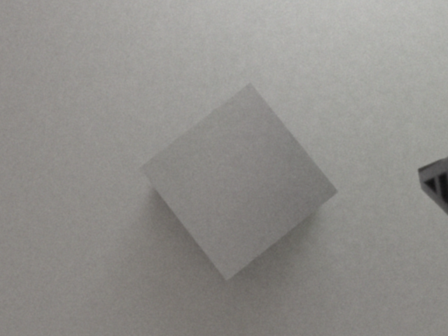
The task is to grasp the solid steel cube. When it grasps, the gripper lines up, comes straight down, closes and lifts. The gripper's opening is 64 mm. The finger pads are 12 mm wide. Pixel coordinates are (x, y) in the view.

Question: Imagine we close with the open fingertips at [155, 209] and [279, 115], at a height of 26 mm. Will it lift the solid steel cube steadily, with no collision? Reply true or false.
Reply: true
